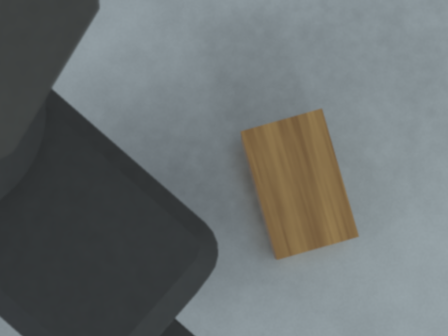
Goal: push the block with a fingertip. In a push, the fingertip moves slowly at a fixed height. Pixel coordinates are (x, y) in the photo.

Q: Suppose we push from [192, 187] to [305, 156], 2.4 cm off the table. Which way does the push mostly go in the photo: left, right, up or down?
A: right

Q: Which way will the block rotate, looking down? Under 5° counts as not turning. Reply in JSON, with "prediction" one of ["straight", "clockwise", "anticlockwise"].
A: {"prediction": "clockwise"}
